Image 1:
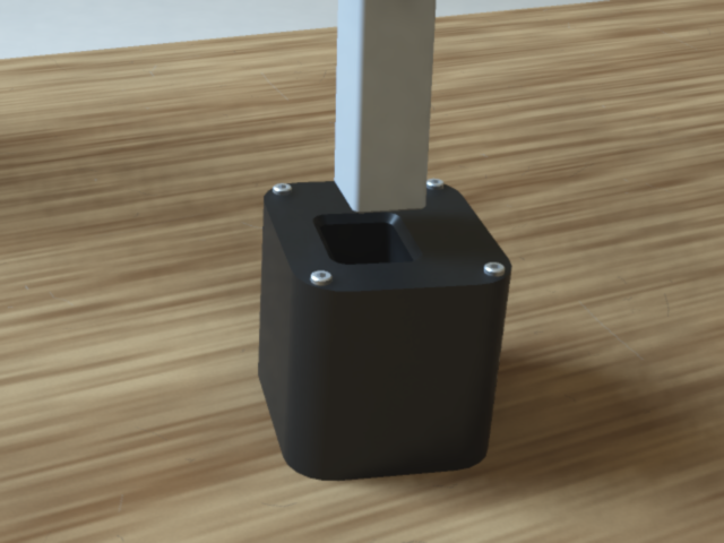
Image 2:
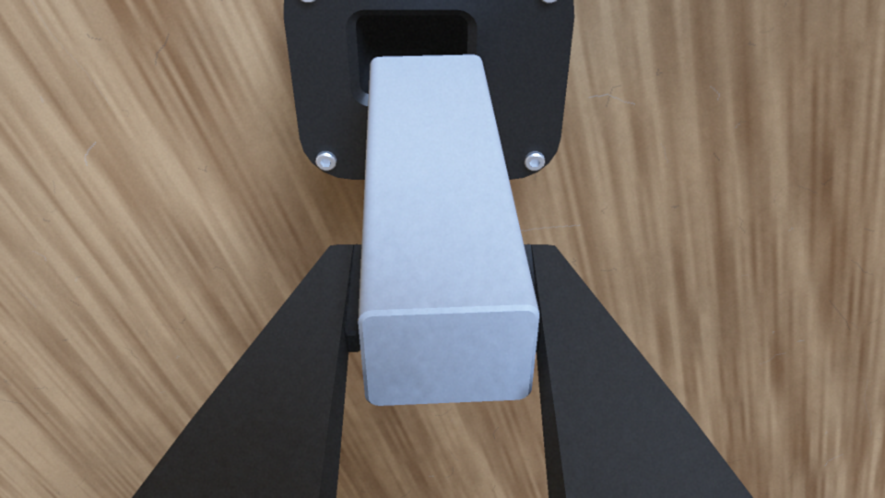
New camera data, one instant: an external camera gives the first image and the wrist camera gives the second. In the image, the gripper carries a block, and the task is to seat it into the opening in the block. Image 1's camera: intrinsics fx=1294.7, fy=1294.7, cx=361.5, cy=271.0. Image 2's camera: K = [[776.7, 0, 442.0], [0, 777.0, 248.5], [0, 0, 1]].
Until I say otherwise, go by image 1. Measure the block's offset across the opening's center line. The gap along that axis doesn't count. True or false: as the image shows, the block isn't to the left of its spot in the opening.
True

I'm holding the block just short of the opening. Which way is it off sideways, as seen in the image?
Right.

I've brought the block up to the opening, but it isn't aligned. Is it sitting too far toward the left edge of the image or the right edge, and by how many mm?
The right edge, 2 mm

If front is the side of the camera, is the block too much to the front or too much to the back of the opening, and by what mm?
Too much to the back, 4 mm.

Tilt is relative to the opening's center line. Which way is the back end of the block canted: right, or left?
It's canted left.

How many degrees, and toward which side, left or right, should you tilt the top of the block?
2 degrees, right

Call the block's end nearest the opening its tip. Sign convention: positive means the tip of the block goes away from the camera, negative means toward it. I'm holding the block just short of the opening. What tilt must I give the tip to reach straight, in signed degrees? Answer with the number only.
3

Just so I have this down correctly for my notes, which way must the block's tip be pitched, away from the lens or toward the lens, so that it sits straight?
Away

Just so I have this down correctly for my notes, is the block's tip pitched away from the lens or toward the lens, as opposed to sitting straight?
Toward
